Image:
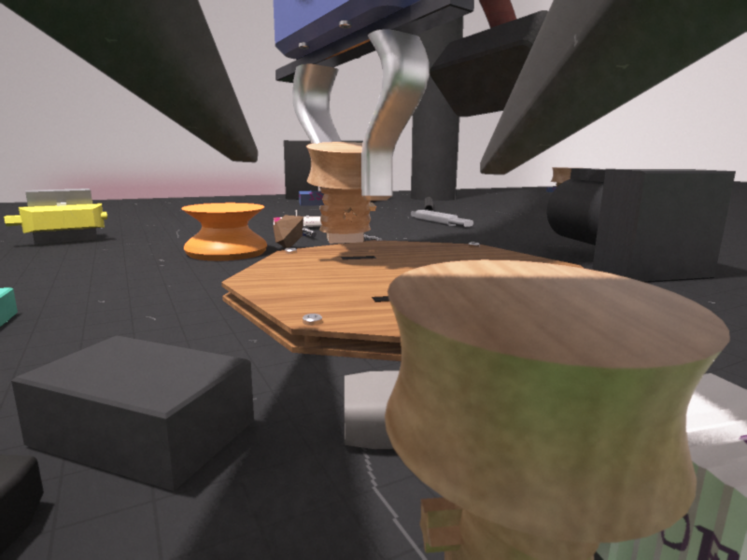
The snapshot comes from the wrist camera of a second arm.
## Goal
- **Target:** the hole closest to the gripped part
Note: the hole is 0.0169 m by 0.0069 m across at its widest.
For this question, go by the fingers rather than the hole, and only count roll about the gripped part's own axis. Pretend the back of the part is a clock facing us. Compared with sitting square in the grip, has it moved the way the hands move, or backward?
It has moved the way the hands move, 23.3°.
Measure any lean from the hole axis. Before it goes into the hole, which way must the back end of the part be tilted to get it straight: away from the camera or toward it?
The back end must be tilted 8.4° away from the camera.
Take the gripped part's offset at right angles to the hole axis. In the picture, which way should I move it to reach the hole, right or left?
right
